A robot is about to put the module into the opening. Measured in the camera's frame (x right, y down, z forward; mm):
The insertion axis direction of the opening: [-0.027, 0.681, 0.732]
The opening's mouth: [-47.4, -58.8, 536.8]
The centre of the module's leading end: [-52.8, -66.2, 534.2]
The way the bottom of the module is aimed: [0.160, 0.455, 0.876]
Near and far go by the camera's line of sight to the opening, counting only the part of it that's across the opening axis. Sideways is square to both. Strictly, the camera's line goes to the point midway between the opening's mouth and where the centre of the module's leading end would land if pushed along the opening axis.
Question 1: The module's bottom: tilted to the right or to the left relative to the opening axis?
right
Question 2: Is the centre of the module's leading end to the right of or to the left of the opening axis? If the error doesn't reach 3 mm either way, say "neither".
left
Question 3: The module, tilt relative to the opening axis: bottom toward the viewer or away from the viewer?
away
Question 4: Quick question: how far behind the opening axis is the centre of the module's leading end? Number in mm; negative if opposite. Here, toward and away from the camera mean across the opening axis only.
+4.1
